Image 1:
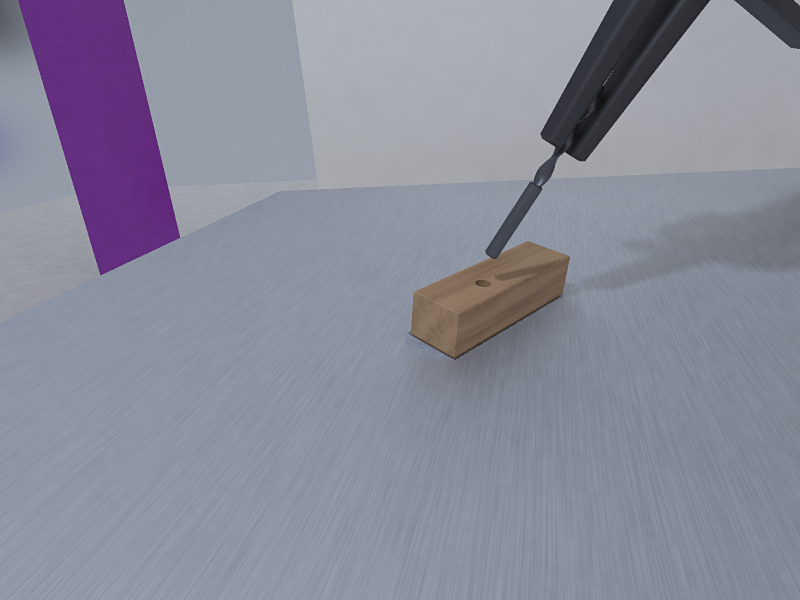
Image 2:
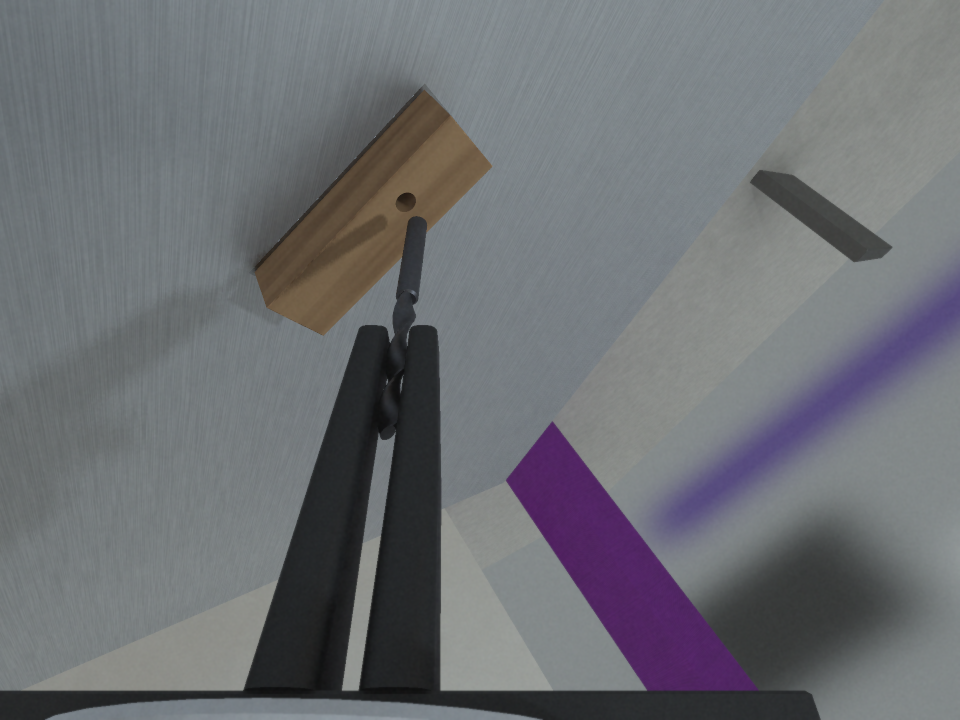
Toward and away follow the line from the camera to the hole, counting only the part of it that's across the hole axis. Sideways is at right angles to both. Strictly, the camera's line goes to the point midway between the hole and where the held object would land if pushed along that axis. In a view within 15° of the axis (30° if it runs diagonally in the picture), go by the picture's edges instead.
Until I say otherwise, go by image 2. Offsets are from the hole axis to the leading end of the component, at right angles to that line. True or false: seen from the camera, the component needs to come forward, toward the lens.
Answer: False
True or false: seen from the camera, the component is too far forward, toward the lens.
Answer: True
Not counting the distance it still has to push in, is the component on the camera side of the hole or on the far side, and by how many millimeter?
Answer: On the camera side, 1.2 mm.
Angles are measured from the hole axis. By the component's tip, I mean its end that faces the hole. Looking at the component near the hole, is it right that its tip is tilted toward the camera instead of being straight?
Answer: No
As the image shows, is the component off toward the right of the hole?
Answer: No
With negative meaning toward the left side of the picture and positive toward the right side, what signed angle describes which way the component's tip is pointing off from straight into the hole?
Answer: +24°
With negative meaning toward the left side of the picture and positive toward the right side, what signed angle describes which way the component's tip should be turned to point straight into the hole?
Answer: -24°
